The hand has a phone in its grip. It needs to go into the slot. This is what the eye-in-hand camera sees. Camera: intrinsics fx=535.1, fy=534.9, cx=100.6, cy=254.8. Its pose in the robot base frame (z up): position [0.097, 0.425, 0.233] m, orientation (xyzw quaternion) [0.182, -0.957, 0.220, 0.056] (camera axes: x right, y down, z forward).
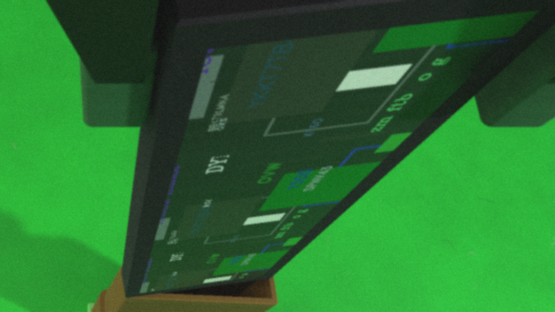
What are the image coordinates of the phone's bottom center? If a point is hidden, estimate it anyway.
(195, 275)
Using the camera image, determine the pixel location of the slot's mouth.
(202, 281)
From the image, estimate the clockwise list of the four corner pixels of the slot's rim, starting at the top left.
(131, 263), (268, 271), (272, 298), (132, 292)
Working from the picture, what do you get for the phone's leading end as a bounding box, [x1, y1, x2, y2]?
[123, 255, 268, 296]
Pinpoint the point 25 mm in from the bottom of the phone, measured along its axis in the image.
(209, 253)
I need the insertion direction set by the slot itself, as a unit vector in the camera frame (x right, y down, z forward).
[-0.19, 0.40, 0.90]
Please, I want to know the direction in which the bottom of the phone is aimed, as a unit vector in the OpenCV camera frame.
[0.00, 0.31, 0.95]
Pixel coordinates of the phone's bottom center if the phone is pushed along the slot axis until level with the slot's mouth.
(190, 281)
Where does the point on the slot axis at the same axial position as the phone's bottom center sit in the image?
(208, 275)
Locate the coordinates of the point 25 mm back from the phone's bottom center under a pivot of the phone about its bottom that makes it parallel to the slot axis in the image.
(223, 245)
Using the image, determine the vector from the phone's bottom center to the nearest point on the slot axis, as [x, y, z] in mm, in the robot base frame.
[-4.3, -1.7, 0.0]
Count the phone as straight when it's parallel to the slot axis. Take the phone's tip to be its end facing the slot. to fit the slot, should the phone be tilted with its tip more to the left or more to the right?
left
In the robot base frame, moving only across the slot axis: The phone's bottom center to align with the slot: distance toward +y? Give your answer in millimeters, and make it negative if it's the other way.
-1.7
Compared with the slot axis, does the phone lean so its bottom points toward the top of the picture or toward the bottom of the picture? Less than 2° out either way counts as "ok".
up
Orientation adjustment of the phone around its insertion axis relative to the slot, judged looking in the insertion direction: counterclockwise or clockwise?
clockwise
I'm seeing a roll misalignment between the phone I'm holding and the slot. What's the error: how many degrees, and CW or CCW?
7° CCW
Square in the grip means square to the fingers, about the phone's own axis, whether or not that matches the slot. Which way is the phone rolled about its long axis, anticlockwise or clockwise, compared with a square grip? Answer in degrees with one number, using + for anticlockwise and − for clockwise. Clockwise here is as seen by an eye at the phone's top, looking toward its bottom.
8
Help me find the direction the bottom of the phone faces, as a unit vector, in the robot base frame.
[-0.14, -0.16, -0.98]
